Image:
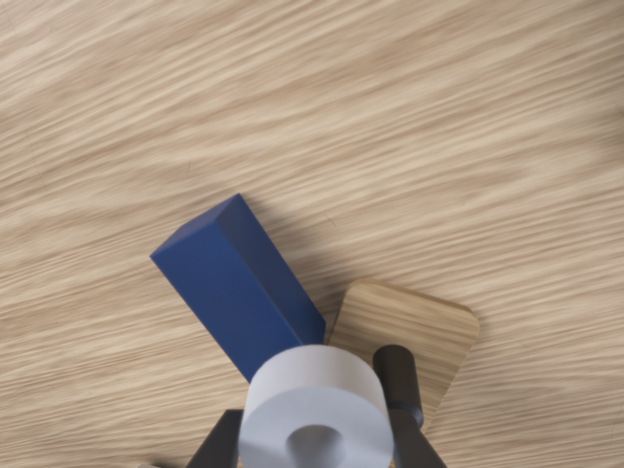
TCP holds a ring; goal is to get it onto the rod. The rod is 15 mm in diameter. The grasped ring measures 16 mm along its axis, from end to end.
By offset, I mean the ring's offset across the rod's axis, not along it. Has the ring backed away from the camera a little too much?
No
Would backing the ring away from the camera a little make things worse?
No
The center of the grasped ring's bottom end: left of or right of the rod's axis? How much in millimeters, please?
left, 24 mm
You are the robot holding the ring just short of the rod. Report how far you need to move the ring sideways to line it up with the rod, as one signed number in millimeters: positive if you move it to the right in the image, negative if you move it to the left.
+24 mm
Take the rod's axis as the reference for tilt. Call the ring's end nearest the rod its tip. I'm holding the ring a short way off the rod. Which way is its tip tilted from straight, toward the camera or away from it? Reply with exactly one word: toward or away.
away
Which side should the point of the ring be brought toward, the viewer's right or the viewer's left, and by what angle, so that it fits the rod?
The viewer's right, 6.9°
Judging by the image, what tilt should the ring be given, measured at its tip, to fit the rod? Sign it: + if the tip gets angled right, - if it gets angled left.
6.9°
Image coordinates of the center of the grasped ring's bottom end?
(315, 401)
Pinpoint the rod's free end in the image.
(398, 424)
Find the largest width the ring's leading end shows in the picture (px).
135 px
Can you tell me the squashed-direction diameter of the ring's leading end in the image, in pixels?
107 px
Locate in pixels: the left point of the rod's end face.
(380, 423)
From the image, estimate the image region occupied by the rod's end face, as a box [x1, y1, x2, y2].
[380, 411, 417, 438]
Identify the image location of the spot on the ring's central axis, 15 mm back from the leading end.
(315, 446)
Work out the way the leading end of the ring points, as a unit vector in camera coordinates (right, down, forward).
[0.00, -0.35, 0.94]
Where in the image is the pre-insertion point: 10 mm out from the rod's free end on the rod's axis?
(401, 454)
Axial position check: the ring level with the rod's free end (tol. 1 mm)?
no
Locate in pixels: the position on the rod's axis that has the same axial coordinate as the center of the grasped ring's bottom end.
(400, 443)
